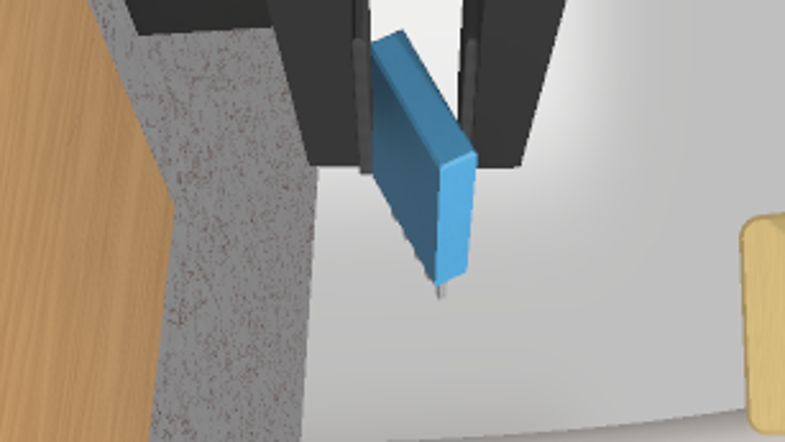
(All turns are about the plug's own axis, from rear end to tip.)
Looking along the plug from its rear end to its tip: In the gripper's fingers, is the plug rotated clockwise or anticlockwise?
anticlockwise
